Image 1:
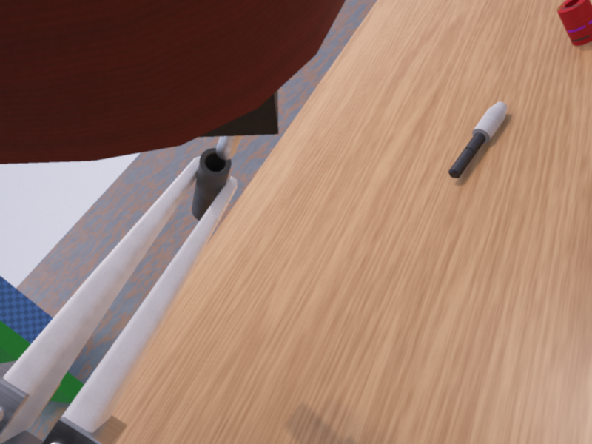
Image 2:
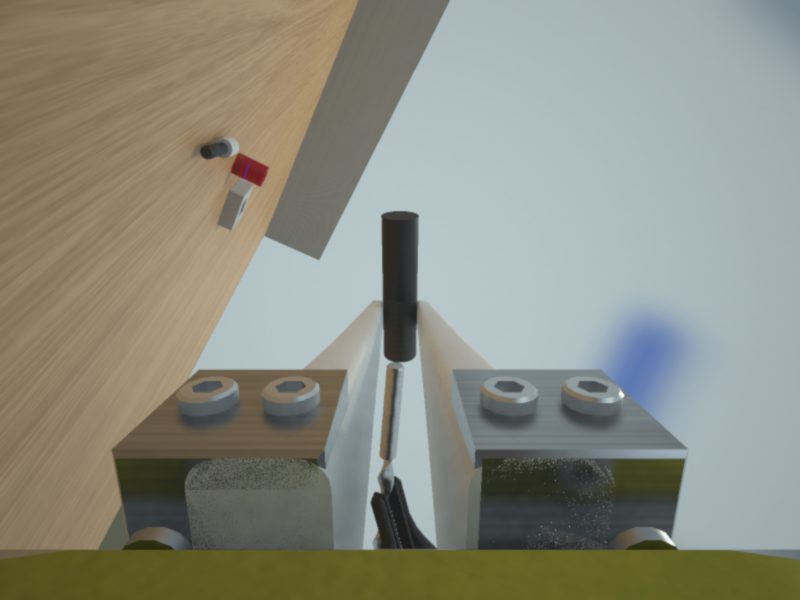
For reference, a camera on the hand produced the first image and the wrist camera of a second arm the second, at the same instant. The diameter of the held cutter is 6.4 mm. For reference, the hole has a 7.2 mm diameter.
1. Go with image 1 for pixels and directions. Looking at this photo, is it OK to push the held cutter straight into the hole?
Not yet. Tilt the held cutter's back end 2° to the left and 8° away from the viewer, pivoting on its leading end. Shift the held cutter 2 mm to the left and 2 mm toward the viewer. Then slide it straight in.
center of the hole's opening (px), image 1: (215, 162)
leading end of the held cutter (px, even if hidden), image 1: (225, 151)
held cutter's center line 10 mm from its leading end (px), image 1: (228, 141)
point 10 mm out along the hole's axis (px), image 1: (218, 149)
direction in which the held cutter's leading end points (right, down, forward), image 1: [-0.24, 0.19, 0.95]
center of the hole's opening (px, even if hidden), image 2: (400, 353)
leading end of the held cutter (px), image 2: (395, 365)
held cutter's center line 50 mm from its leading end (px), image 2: (385, 482)
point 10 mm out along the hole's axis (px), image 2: (400, 378)
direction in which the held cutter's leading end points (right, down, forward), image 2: [0.08, -0.95, -0.31]
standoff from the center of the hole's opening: 6 mm
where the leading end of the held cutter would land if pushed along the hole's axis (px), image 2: (395, 349)
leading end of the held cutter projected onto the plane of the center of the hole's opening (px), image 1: (223, 159)
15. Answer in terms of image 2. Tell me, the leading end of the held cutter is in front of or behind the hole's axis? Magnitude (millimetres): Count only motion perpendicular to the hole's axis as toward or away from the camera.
behind, 3 mm
